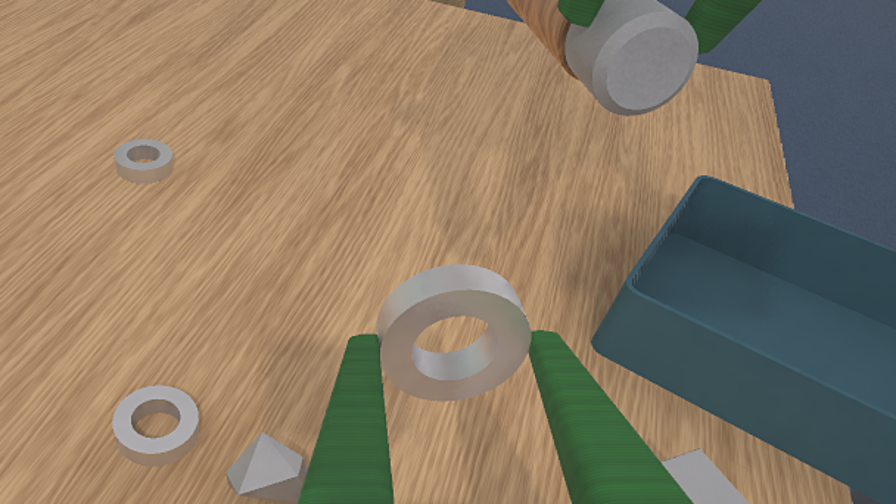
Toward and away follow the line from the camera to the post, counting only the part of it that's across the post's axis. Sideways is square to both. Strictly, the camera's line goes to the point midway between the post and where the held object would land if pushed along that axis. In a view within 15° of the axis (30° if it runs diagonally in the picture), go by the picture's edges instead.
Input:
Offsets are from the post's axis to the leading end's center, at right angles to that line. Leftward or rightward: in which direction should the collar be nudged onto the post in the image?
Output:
Rightward
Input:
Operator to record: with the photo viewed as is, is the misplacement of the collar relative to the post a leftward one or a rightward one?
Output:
Leftward
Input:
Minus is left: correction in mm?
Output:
56.3 mm
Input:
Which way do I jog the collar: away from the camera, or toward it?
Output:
toward
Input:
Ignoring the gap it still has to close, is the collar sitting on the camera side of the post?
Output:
No
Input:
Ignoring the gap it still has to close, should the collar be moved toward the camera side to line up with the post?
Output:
Yes
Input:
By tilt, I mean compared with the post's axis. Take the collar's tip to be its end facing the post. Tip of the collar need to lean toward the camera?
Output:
No
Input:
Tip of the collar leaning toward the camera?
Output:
Yes
